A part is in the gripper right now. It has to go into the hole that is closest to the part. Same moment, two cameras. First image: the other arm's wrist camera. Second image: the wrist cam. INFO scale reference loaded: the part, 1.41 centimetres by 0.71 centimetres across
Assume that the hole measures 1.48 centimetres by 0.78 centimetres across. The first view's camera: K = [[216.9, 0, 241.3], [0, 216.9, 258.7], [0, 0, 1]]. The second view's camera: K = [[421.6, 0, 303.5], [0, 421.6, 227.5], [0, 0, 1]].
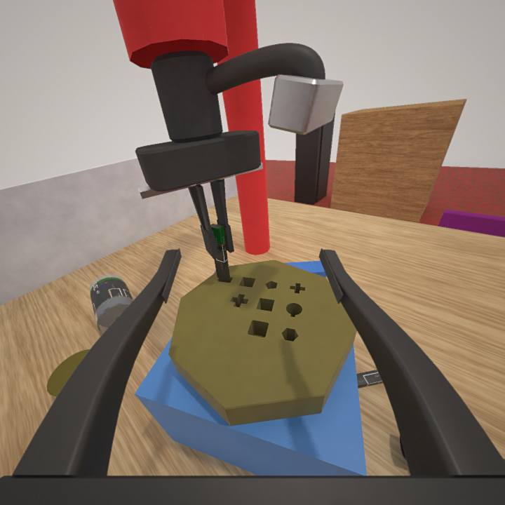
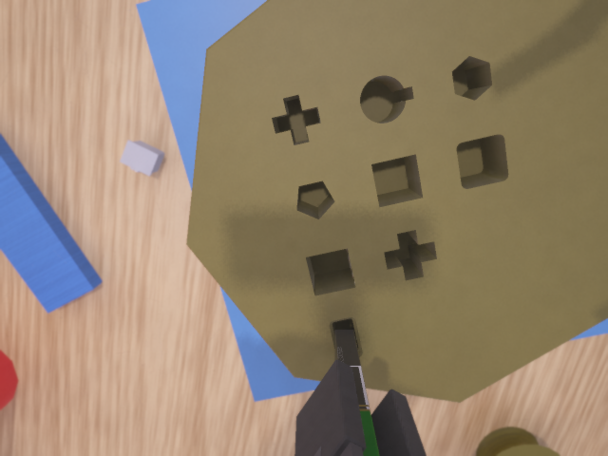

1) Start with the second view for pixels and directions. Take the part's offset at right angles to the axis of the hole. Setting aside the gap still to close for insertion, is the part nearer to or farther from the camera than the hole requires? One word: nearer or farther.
farther
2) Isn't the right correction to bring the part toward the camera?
Yes
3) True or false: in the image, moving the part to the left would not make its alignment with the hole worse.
False
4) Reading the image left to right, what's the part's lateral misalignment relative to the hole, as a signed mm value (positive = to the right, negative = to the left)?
-1.1 mm
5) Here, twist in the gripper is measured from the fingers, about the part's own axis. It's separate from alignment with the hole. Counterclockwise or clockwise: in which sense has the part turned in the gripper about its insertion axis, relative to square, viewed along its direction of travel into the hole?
Counterclockwise
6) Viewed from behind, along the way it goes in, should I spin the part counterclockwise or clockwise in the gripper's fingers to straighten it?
clockwise
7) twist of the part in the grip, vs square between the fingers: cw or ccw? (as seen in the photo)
ccw
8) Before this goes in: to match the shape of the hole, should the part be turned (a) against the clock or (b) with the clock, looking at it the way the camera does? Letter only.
a
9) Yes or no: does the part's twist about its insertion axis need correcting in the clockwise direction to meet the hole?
No
